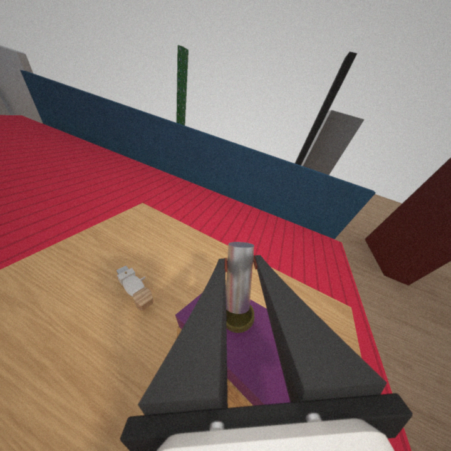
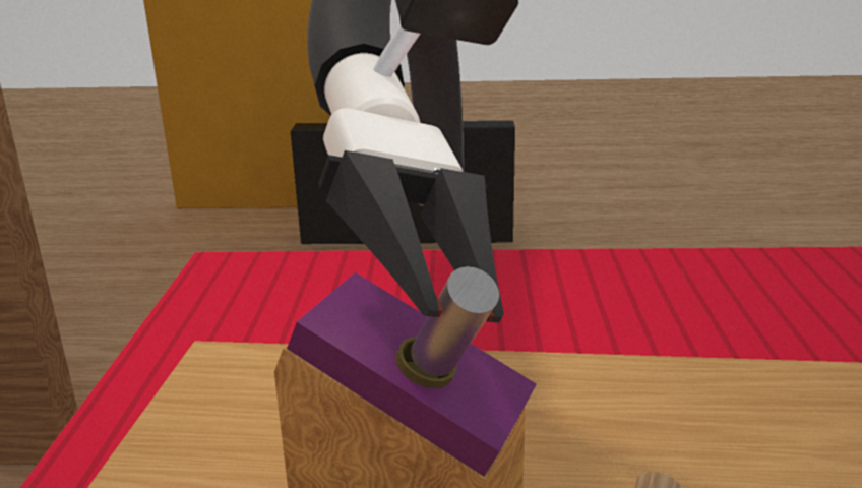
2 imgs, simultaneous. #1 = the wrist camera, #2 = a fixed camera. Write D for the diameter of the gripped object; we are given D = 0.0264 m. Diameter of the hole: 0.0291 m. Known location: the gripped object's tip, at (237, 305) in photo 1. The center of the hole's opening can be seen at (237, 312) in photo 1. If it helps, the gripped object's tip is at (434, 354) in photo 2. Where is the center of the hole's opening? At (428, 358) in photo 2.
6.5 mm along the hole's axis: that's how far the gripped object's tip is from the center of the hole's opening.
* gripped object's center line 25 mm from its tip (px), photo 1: (238, 283)
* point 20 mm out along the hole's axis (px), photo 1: (236, 299)
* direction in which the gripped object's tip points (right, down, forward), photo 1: [-0.06, 0.99, 0.11]
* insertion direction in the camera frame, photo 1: [0.09, 0.92, 0.39]
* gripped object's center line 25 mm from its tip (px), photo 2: (447, 332)
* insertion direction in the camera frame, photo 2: [-0.36, 0.78, 0.51]
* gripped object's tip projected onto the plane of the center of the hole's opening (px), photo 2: (430, 362)
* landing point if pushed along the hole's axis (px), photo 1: (237, 310)
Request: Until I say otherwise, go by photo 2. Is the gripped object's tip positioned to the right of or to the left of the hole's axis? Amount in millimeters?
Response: 2.0 mm right
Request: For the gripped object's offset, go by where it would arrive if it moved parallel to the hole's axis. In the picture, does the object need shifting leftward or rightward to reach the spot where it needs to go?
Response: It needs shifting leftward.
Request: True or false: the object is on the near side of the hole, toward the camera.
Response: True
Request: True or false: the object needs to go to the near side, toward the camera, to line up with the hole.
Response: False
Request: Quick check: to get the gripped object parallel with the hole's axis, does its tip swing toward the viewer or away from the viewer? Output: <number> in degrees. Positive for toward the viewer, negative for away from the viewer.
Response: 19
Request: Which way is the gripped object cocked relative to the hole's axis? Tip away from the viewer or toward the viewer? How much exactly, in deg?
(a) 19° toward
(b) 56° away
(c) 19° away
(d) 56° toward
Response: c
